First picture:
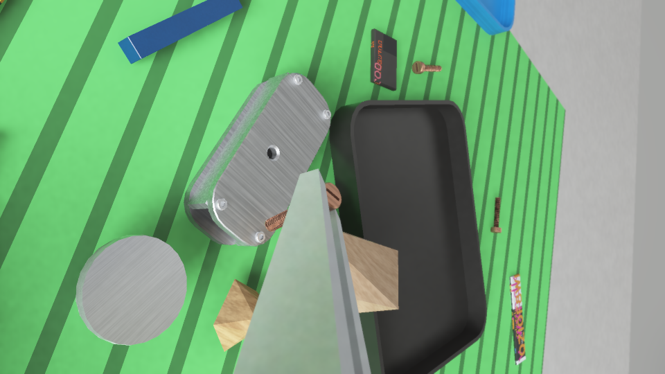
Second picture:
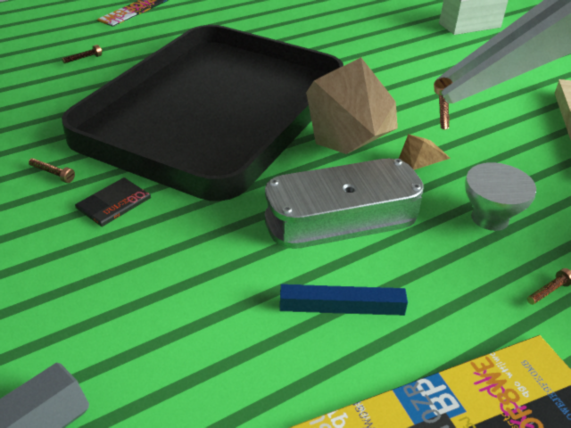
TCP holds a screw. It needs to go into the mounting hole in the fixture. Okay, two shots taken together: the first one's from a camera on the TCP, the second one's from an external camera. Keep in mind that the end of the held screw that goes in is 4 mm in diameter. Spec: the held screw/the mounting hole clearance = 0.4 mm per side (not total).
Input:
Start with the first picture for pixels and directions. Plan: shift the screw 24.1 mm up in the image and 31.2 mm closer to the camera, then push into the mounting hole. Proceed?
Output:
No. That move goes the wrong way. Tilt the screw's back end 18° down in the image and 7° closer to the camera, pivoting on its tip. Move the screw 24.1 mm up in the image and 31.2 mm farther from the camera. Then guide it straight in.
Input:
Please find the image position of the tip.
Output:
[269, 225]
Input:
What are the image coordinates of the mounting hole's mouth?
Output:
[273, 152]
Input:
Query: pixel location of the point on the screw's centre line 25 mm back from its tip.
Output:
[331, 195]
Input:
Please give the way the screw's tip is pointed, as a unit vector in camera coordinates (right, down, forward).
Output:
[-0.73, 0.37, 0.58]
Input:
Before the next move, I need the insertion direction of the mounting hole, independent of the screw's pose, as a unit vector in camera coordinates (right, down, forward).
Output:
[-0.72, 0.06, 0.69]
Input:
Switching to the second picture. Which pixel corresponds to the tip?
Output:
[444, 126]
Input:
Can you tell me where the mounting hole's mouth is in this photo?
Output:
[349, 188]
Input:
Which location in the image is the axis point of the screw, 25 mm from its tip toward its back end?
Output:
[443, 84]
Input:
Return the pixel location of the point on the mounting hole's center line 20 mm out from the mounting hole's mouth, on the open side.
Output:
[354, 153]
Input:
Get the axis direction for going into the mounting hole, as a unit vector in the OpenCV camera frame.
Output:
[-0.03, 0.76, 0.65]
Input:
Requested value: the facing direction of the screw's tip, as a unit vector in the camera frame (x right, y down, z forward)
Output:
[0.22, 0.59, 0.78]
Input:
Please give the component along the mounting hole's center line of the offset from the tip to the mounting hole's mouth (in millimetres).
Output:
31.7 mm
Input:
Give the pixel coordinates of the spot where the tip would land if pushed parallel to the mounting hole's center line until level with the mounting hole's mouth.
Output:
[431, 183]
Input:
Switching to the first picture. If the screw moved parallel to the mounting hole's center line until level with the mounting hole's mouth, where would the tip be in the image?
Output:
[210, 226]
